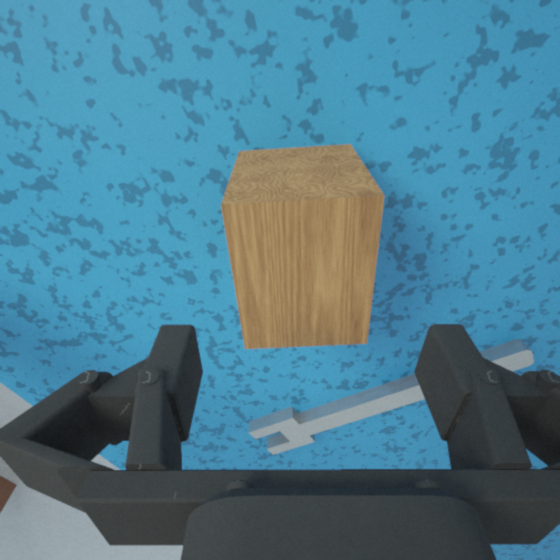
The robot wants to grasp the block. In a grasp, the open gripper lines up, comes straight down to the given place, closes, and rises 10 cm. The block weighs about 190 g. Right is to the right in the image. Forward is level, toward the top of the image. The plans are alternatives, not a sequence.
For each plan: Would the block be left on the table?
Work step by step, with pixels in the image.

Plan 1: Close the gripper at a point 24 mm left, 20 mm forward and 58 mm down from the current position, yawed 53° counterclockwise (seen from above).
Open fingertips: (202, 269) and (297, 145)
Their height above the table: 57 mm
Way in: clear.
The fingers overlap it by 15 mm from their tips.
They meet a corner or a slope.
That's too steep for friction to hold.
Answer: Yes

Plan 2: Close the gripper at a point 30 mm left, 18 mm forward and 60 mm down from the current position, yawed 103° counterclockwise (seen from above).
Open fingertips: (204, 133) and (254, 281)
Their height above the table: 55 mm
Way in: a finger hits the block at (280, 315).
Answer: Yes

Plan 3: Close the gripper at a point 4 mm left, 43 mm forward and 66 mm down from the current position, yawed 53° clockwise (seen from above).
Open fingertips: (236, 70) and (339, 215)
Their height above the table: 49 mm
Way in: a finger hits the block at (373, 229).
Answer: Yes
